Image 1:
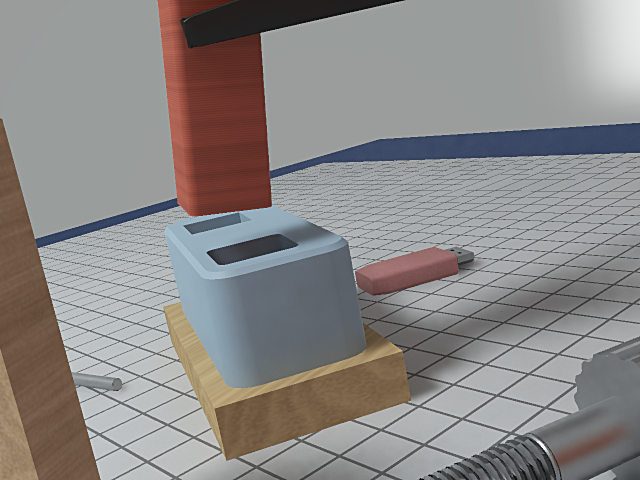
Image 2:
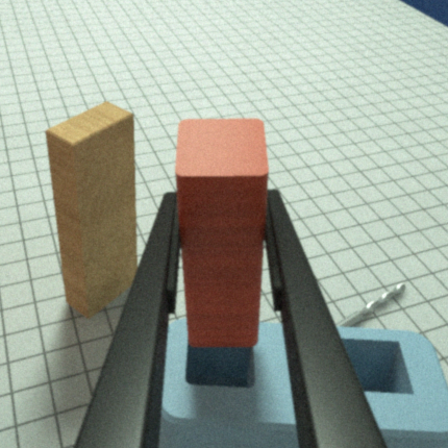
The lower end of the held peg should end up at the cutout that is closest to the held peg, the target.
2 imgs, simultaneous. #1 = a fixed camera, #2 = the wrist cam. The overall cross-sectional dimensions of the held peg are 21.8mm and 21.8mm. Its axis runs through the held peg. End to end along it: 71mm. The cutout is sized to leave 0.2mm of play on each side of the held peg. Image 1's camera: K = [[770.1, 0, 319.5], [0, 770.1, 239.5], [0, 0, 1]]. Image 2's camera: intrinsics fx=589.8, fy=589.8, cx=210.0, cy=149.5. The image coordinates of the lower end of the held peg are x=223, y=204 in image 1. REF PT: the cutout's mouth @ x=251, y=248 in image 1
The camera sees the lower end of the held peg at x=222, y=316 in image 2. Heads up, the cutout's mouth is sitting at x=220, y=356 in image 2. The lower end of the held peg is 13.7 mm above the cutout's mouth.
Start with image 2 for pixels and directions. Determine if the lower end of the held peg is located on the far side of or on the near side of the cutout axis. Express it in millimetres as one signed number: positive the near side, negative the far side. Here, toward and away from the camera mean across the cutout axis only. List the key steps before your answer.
Image 2: tip at x=222, y=316, cutout at x=220, y=356
Image 1: tip at x=223, y=204, cutout at x=251, y=248
Let g be the gap along the axis, d the offset away from image 2's camera, and s the offset to the right in image 2
s ≈ -0.5 mm
In image 2 it looks 12.2 mm out along the axis: 0.61 g + 0.8 d = 12.2
In image 1 it looks 13.2 mm out along the axis: 0.98 g - 0.03 d + 0.21 s = 13.2
Solving: g = 13.7 mm, d = 4.8 mm
Answer: -4.8
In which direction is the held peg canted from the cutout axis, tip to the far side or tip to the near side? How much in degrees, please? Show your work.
If it were straight, the held peg would be seen about 41° from end-on
It's seen about 34° from end-on
Its back end leans 41 - 34 = 7° to the near side, so its tip points to the far side
Answer: 7 deg to the far side
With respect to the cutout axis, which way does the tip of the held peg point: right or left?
right
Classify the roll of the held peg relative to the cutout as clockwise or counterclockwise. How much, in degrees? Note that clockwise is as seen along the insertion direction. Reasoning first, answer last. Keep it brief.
Across its tip, its midline runs from x=188, y=316 to x=256, y=316
Matched to the cutout, that would run from x=188, y=315 to x=256, y=316
So it's rolled about 1° counterclockwise
Answer: 1 deg counterclockwise
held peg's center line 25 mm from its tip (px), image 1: x=215, y=110
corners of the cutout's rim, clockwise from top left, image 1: x=204, y=251, x=278, y=233, x=300, y=245, x=219, y=266
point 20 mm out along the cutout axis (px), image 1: x=236, y=177
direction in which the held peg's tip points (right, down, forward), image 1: [0.05, 0.97, 0.25]
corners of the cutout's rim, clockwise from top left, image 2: x=188, y=327, x=253, y=330, x=255, y=388, x=184, y=384
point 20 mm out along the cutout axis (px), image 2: x=224, y=315
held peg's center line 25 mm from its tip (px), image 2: x=222, y=266
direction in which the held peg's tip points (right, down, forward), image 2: [0.02, 0.76, 0.64]
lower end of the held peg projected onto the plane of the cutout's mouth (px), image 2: x=220, y=344
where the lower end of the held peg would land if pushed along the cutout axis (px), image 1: x=234, y=253
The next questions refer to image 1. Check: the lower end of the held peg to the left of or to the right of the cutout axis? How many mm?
4.8 mm left
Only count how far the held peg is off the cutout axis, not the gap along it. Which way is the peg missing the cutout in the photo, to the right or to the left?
It's missing it to the left.
